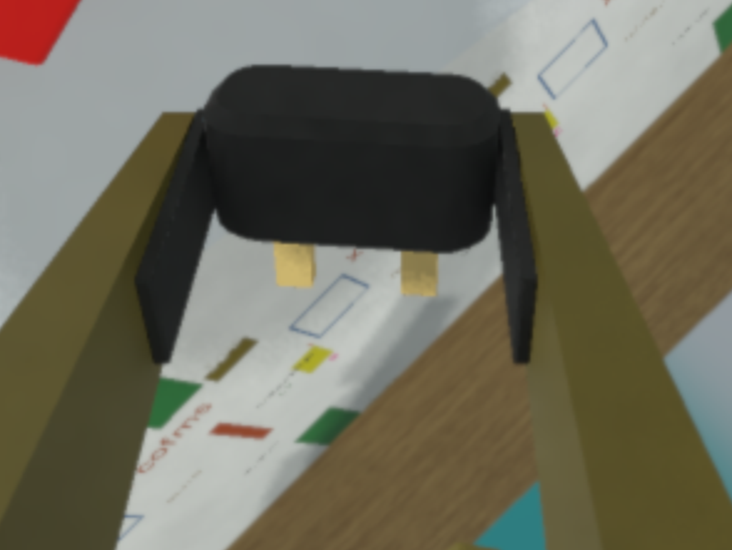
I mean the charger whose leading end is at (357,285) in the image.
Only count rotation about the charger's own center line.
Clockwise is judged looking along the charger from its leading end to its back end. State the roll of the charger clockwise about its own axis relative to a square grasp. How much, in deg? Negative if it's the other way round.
-5
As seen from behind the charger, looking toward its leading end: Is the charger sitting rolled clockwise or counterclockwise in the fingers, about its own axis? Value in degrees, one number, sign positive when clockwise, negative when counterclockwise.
5
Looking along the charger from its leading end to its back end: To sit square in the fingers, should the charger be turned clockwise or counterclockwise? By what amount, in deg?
clockwise, 5 deg
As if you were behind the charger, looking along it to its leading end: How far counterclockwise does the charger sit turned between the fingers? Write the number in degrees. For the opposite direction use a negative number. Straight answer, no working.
-5
